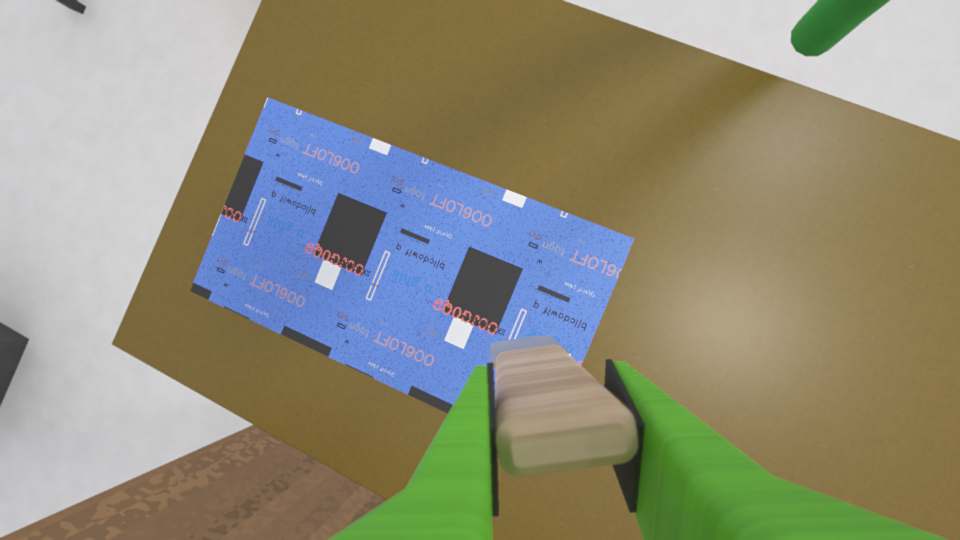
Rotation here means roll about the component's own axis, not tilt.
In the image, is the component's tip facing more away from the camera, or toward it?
Away

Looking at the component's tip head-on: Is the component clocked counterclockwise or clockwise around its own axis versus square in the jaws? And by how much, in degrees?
Clockwise, 6 degrees

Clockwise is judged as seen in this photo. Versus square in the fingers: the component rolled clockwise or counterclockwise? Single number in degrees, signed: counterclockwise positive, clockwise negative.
+6
